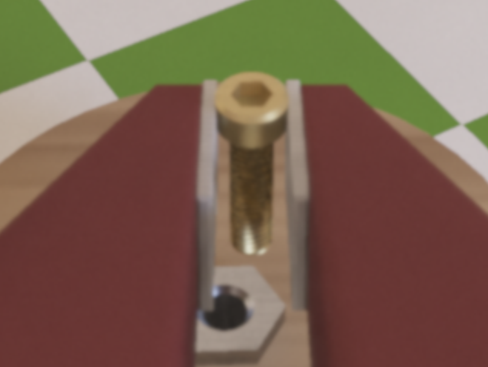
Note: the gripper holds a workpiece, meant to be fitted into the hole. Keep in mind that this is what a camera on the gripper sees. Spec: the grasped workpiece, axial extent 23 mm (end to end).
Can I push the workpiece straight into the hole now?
Not yet. Move the workpiece 3.2 mm left. Then slide it straight in.
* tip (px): (251, 240)
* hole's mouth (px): (224, 307)
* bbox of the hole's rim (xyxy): [201, 289, 247, 326]
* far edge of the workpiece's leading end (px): (250, 224)
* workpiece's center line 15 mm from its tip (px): (251, 148)
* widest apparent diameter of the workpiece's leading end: 42 px
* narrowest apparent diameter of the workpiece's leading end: 32 px
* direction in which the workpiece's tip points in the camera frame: [0.00, 0.71, 0.71]
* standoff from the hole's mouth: 12.1 mm
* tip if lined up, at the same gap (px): (223, 241)
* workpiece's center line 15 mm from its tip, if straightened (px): (251, 148)
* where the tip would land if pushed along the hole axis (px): (250, 306)
